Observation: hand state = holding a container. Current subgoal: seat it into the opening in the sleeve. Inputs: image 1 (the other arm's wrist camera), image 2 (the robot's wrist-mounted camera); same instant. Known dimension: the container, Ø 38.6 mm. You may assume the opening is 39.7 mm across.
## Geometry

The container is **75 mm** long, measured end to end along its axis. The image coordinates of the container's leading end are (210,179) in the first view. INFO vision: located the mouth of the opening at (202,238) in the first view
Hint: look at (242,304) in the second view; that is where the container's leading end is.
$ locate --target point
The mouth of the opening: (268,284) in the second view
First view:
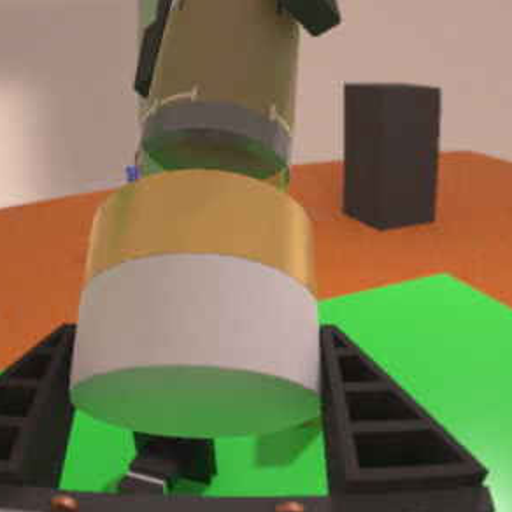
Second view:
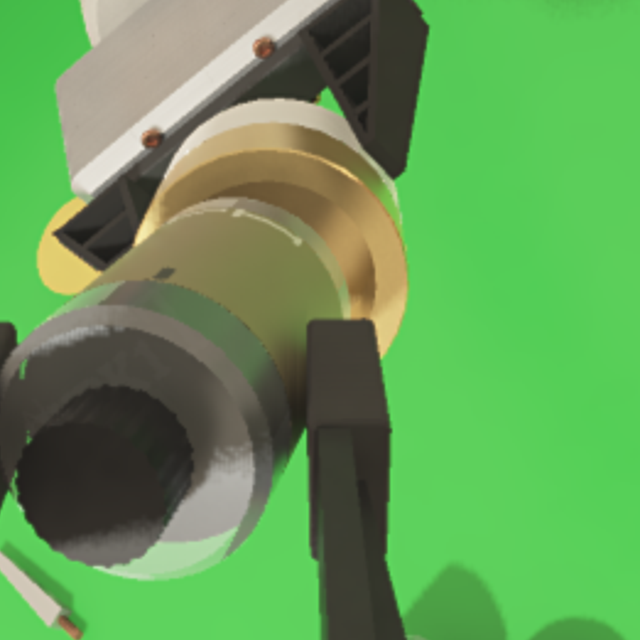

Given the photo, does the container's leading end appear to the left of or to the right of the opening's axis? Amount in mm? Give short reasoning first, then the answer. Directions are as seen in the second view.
Leading end at (242,304), opening at (268,284)
Gap along the axis ≈ 14.8 mm
Pushed straight in, it lands at (248,274)
Its miss has a component of 21.7 px to the left
Scale that way ≈ 5.43 px/mm
Offset = 21.7 / 5.43 = 4.0 mm
So: left, 4.0 mm

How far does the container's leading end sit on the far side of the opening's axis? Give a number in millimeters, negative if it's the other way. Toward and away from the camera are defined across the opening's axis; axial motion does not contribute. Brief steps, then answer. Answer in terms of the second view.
The second view: leading end at (242,304), opening at (268,284)
The first view: leading end at (210,179), opening at (202,238)
Let g be the gap along the axis, d the offset away from the second view's camera, and s the offset to the right in the second view
s ≈ -4.0 mm
In the second view it looks 4.0 mm out along the axis: 0.36 g + 0.93 d + 0.02 s = 4.0
In the first view it looks 14.6 mm out along the axis: 0.84 g - 0.31 d - 0.44 s = 14.6
Solving: g = 14.8 mm, d = -1.3 mm
So: -1.3

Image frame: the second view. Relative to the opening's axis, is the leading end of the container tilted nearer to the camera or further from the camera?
further

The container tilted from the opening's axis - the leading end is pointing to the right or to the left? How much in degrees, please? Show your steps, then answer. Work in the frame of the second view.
Leading end at (242,304)
50 mm back along its center line: (153,415)
If it were straight, that would be at (215,440)
The difference has a component of 65.3 px to the left
At about 7.34 px/mm, that's 65.3 / 7.34 = 8.9 mm
Its tail end leans asin(8.9 / 50) = 10° that way, so its leading end points to the right
So: right, 10 deg
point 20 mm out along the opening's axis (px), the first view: (206,173)
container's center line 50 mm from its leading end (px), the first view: (232,33)
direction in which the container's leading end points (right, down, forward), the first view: [-0.09, 0.95, -0.31]
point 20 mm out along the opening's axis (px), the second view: (262,326)
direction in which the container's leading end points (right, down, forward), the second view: [0.20, -0.33, 0.92]
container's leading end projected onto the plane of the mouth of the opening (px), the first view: (208,229)

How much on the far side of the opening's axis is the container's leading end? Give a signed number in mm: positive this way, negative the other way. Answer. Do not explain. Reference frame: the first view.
-4.0

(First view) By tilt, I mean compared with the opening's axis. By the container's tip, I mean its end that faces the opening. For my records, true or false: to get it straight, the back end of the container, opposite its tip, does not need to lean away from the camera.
False

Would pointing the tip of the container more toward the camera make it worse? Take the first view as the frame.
No
